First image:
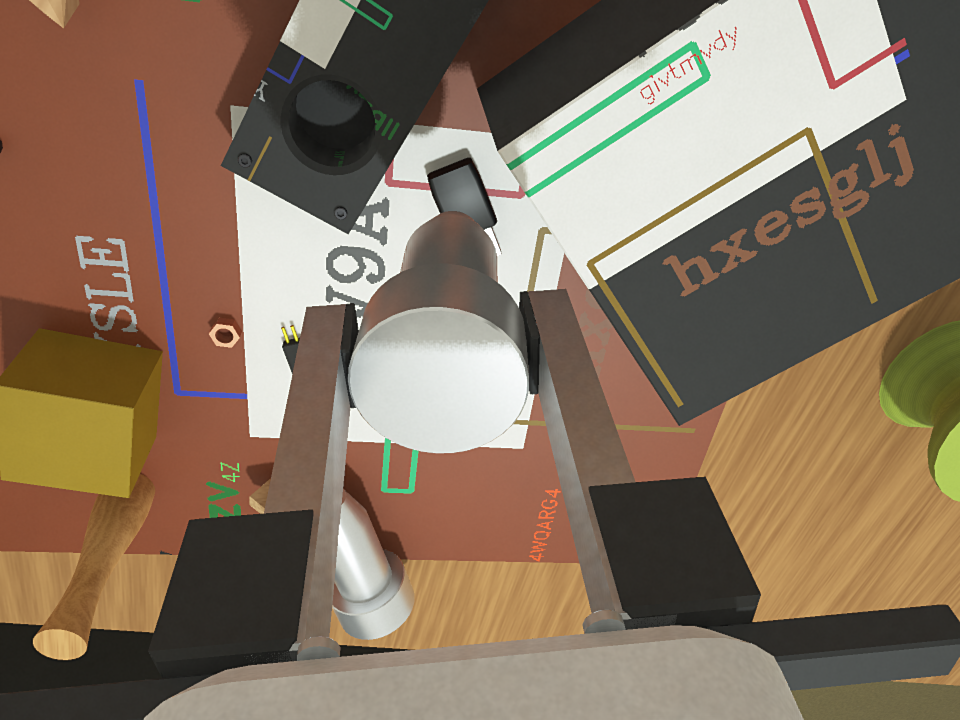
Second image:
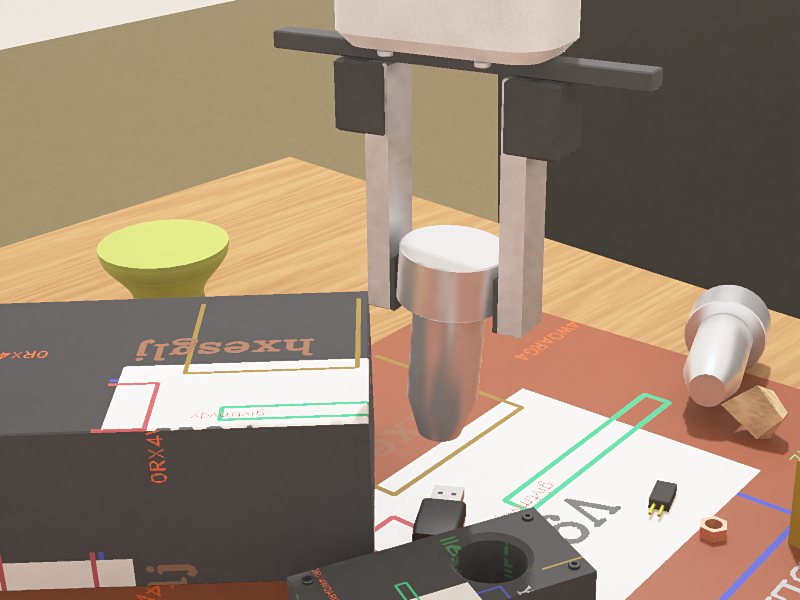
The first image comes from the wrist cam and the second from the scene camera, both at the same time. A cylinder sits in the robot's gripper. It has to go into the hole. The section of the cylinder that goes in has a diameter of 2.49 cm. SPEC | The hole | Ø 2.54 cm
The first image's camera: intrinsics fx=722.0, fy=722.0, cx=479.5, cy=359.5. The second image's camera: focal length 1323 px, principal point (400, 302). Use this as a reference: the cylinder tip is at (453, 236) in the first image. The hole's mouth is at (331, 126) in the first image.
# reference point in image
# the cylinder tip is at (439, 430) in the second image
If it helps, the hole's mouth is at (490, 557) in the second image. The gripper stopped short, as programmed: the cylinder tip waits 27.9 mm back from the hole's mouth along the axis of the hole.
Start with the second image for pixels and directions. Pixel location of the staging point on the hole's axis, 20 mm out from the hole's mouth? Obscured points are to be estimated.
(490, 507)
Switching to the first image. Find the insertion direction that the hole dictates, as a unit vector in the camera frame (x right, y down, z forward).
[-0.08, -0.56, 0.83]
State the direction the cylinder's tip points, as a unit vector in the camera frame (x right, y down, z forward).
[0.01, -0.57, 0.82]
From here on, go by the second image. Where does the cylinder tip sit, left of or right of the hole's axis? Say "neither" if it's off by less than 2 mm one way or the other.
left
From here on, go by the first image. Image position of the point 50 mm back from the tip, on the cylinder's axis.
(444, 329)
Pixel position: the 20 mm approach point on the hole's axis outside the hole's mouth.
(325, 147)
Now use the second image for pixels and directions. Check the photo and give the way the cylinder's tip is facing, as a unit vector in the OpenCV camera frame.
[-0.06, 0.89, 0.45]
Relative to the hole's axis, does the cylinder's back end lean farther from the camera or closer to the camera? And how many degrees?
closer, 2 degrees
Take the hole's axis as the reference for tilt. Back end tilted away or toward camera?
toward
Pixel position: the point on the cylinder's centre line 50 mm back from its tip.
(449, 305)
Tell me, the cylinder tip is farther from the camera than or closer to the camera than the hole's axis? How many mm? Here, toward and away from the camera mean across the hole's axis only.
farther, 37 mm
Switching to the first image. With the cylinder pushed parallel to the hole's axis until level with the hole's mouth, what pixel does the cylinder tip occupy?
(448, 199)
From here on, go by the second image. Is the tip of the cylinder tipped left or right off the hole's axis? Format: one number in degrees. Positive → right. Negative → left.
-5
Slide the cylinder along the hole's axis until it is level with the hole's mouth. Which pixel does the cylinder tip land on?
(440, 496)
